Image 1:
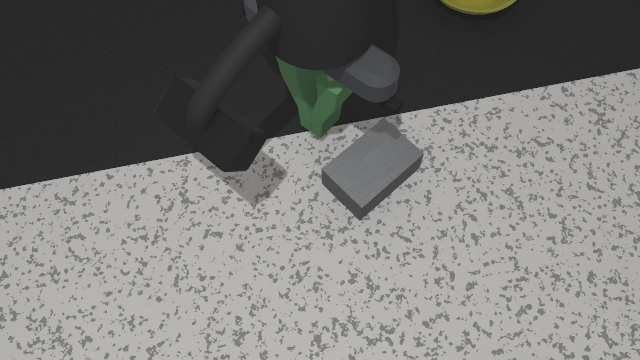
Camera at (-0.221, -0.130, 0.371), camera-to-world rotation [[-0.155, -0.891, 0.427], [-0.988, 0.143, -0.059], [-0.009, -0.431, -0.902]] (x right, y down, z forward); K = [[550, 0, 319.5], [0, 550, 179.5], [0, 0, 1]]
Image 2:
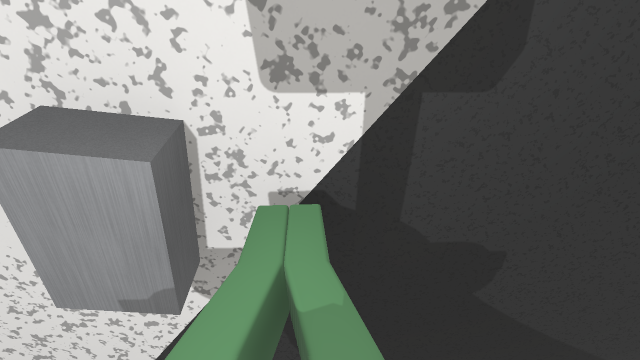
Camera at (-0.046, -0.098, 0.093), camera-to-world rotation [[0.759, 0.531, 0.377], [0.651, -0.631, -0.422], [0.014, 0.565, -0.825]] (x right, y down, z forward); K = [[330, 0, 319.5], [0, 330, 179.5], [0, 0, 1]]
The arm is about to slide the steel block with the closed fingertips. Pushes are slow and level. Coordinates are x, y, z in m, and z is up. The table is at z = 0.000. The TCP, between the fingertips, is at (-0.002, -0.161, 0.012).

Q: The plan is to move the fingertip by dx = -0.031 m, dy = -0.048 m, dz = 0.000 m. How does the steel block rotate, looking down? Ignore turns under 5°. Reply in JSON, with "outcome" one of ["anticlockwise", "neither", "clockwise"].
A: {"outcome": "clockwise"}
